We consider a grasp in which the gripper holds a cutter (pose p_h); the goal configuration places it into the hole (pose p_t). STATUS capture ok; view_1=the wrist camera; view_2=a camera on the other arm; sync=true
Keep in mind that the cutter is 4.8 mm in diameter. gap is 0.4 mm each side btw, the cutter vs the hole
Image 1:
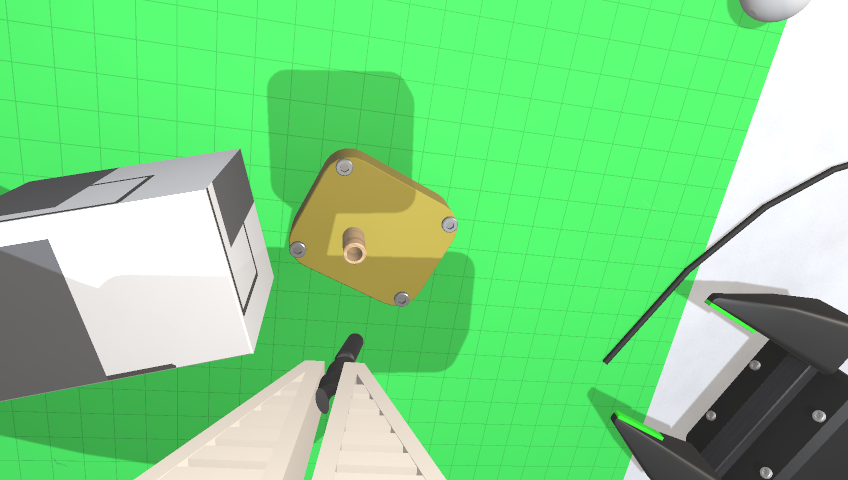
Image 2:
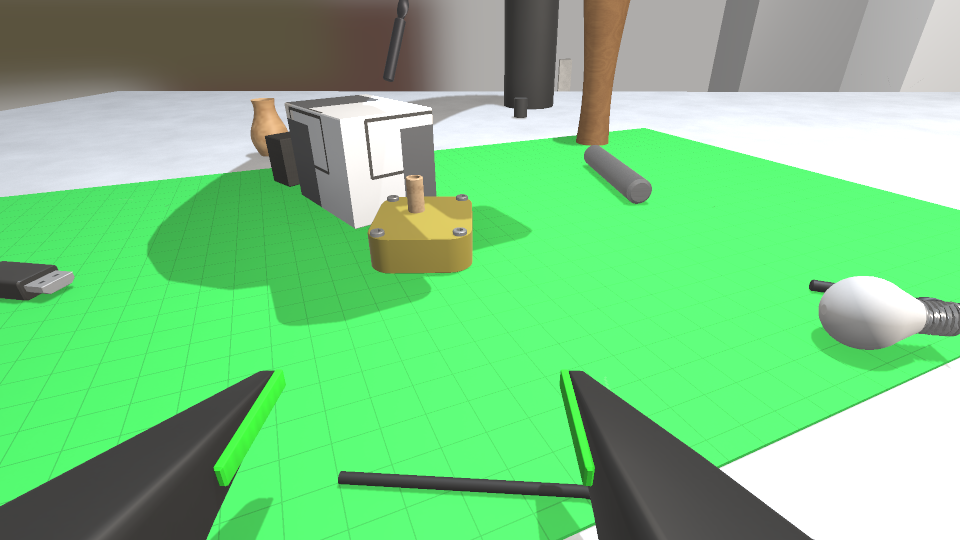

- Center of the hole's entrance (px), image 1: [354, 254]
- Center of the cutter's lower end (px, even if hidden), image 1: [355, 341]
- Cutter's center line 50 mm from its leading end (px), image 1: [328, 389]
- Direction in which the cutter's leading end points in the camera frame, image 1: [-0.02, 0.01, 1.00]
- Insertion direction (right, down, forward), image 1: [-0.14, -0.35, 0.92]
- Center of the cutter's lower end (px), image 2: [388, 80]
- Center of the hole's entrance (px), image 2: [414, 177]
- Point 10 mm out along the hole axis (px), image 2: [412, 156]
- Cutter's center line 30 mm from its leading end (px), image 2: [402, 9]
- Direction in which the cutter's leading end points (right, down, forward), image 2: [-0.24, 0.95, 0.17]
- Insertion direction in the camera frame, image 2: [0.01, 0.89, 0.47]
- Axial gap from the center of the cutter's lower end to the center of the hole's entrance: 44.8 mm
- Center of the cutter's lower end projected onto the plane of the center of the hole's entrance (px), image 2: [397, 179]
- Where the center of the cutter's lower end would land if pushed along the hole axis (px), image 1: [351, 275]

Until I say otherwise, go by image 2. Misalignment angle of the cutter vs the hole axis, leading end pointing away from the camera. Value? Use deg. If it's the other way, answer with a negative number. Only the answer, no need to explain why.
-15

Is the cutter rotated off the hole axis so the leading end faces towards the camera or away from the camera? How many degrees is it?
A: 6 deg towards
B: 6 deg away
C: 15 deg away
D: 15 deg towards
D

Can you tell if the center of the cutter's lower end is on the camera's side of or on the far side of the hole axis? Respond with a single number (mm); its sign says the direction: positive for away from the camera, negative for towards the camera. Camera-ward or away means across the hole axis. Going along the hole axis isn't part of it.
-2.0

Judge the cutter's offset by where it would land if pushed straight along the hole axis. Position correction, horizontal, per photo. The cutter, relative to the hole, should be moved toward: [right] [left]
Right

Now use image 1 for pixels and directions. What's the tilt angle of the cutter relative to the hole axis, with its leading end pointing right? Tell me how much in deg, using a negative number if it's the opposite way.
6
